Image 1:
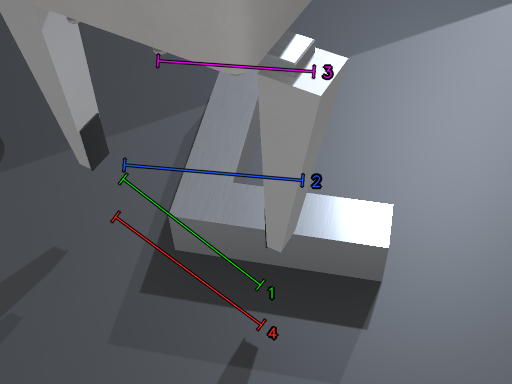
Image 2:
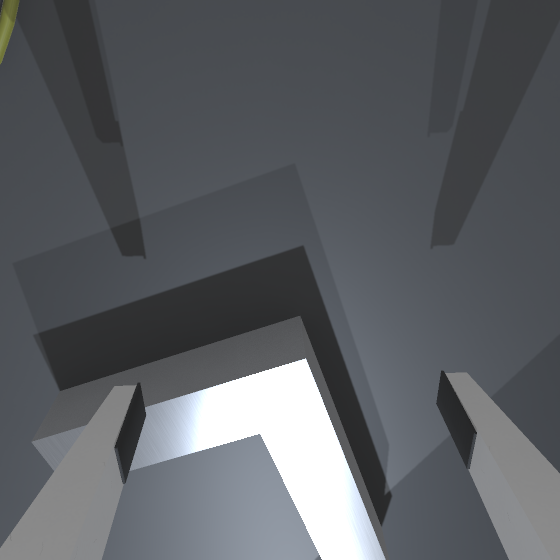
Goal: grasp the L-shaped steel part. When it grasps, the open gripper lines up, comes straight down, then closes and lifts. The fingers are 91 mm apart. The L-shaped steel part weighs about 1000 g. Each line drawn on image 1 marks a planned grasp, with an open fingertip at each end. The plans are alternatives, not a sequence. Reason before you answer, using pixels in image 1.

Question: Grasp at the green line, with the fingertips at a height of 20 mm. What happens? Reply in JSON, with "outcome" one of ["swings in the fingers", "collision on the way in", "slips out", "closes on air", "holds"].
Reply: Open fingertips: (123, 178) and (260, 284)
Way in: clear.
The fingers overlap it by 7 mm from their tips.
They meet a corner or a slope.
That's too steep for friction to hold.
Answer: {"outcome": "slips out"}

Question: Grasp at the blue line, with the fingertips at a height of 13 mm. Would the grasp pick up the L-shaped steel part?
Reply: Open fingertips: (124, 165) and (302, 180)
Way in: clear.
The fingers overlap it by 14 mm from their tips.
Width at the pads: 24 mm
Once gripped, the pads press on it head-on.
Weight: about 1000 g
Center of mass: (254, 172), 19 mm horizontally from the middle of where it's gripped
The pads can hold that.
Answer: Yes
